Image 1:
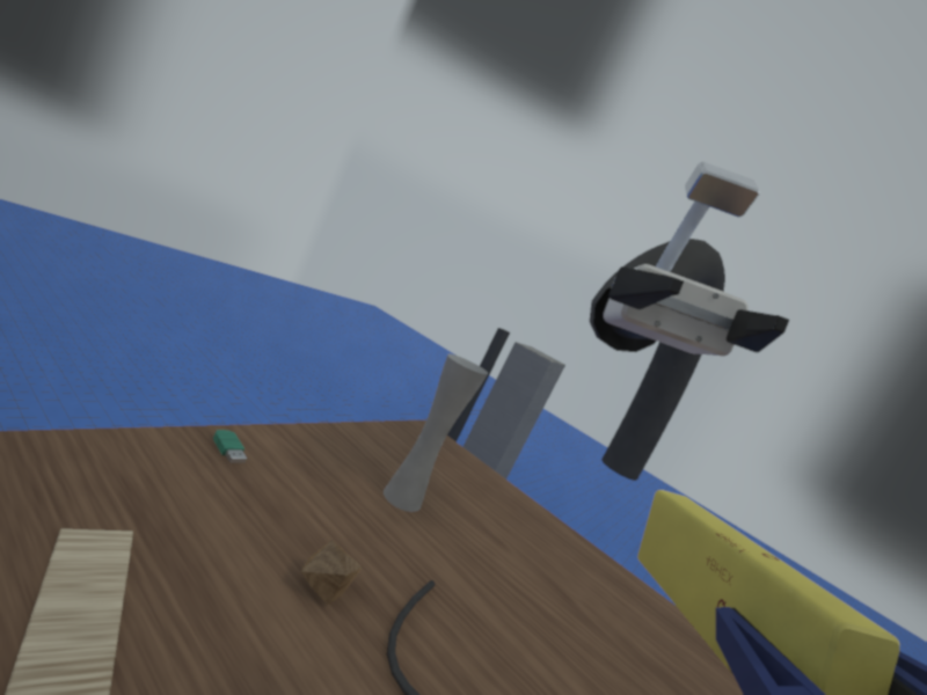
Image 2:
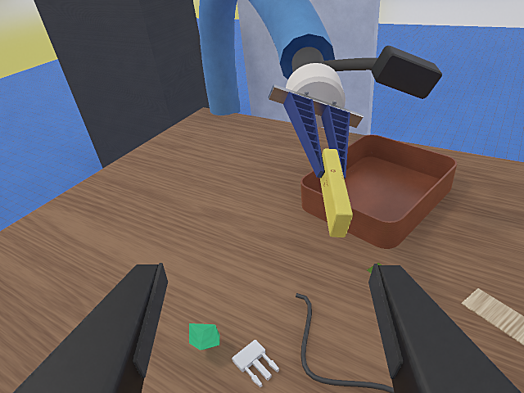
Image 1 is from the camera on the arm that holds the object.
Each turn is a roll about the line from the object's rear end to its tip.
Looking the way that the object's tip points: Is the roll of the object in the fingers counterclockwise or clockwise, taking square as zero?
Clockwise
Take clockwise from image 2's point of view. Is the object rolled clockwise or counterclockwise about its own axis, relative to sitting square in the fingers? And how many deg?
16° counterclockwise
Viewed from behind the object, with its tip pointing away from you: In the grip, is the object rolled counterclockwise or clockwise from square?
Clockwise
